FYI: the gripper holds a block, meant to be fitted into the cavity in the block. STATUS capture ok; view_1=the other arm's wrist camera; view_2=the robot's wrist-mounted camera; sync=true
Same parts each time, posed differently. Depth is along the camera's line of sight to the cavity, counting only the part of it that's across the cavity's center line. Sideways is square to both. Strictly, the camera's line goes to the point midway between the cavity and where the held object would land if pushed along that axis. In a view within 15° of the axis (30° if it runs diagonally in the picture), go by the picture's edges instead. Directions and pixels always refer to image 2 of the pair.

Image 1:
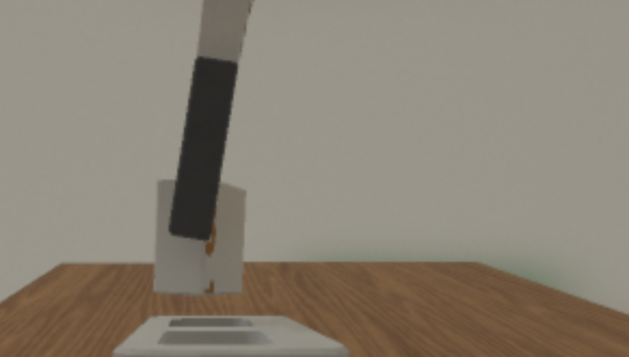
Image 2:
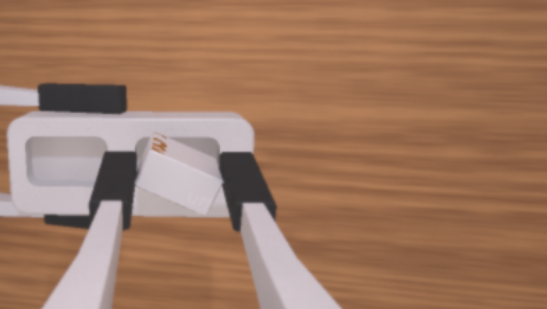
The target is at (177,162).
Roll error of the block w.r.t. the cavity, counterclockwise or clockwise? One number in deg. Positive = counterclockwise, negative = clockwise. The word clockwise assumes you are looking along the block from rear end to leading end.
-24
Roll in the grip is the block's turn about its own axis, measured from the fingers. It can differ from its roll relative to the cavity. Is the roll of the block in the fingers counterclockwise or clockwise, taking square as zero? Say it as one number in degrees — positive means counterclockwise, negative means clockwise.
-24
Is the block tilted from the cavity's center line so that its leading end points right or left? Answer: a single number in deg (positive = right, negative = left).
0
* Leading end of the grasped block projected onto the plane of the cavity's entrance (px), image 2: (177,156)

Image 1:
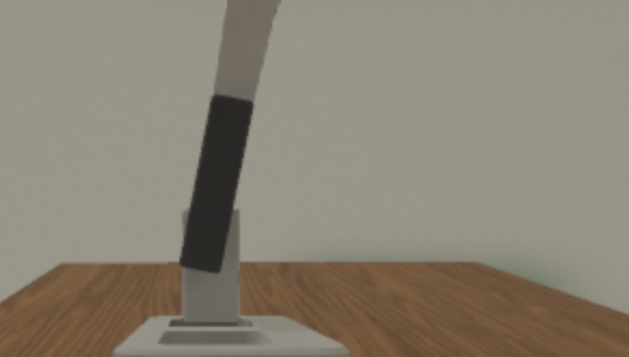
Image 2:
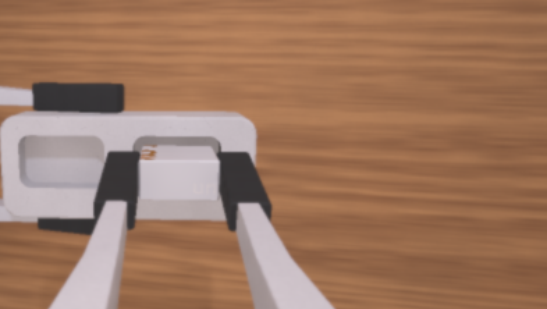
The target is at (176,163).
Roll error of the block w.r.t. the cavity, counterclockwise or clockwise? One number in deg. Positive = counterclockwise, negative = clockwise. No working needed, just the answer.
0
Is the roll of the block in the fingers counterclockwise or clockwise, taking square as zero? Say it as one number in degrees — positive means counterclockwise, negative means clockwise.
0
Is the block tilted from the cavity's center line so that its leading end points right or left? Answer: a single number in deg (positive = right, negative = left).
0
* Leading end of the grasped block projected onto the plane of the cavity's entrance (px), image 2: (176,163)

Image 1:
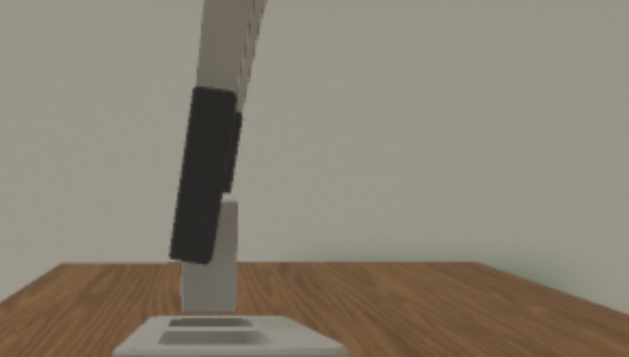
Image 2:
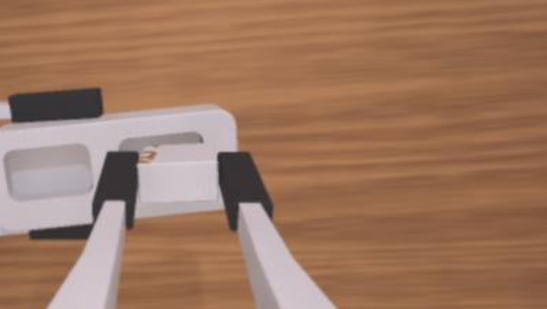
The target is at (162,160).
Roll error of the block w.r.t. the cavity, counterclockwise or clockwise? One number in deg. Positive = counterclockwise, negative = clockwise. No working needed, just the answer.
-1
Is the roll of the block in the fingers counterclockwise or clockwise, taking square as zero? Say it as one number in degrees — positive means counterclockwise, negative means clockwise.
4
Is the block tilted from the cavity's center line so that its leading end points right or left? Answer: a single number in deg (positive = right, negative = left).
9
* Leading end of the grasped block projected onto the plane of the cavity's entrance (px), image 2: (178,158)

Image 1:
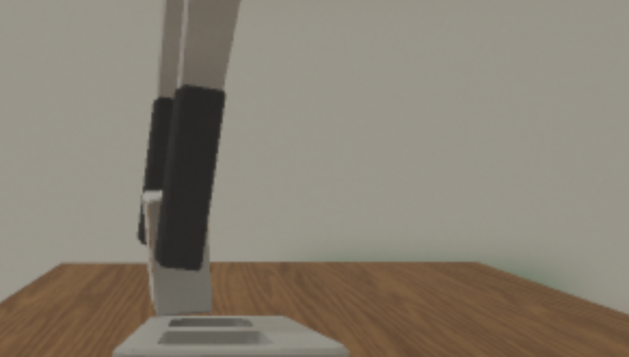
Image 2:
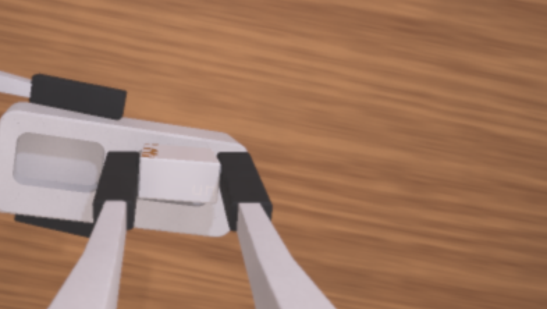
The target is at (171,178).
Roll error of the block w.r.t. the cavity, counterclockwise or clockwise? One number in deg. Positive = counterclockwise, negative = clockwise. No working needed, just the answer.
6
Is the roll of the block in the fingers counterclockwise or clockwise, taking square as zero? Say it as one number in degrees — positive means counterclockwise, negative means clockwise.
-4
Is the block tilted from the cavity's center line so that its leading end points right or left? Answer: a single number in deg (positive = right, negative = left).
6
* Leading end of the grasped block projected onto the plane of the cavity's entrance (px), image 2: (174,159)

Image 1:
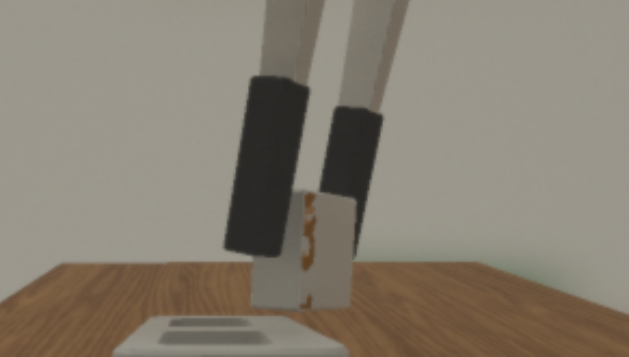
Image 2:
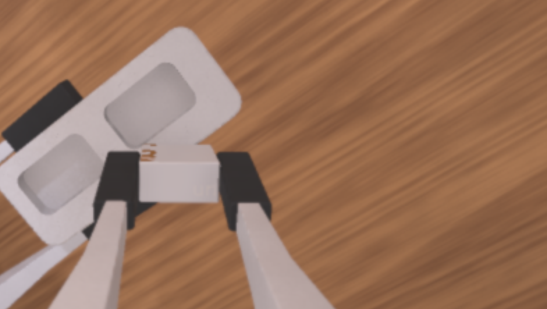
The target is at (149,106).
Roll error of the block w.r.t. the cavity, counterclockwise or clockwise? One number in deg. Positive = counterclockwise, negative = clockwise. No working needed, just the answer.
-38
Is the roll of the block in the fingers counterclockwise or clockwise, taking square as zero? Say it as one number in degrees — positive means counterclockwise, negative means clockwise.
0
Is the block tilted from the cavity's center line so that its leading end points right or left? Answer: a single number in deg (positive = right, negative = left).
-1
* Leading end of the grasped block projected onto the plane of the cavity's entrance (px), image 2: (175,159)
